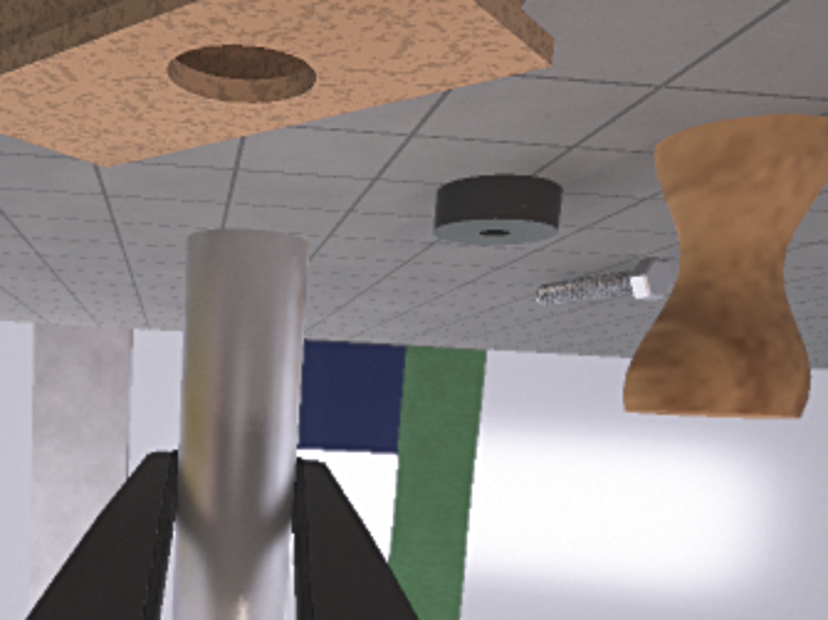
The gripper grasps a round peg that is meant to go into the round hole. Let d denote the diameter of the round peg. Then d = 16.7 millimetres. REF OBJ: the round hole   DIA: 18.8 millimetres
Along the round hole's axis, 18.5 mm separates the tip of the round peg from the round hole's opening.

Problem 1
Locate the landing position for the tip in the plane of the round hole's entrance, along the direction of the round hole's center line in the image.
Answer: [255, 94]
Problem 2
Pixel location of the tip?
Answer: [247, 242]
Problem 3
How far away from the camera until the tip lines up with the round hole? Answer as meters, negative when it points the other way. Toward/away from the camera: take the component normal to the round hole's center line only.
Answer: -0.0061
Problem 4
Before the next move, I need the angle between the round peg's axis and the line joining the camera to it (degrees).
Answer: 79 deg
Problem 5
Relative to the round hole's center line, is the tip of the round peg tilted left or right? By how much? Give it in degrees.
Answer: 0 deg
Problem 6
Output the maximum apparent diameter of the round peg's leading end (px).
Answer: 123 px
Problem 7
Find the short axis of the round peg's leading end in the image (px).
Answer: 25 px
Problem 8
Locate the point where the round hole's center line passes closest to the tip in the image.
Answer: [233, 231]
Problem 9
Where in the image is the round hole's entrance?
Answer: [241, 76]
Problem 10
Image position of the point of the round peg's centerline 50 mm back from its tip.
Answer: [229, 602]
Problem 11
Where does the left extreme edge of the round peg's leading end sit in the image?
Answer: [186, 239]
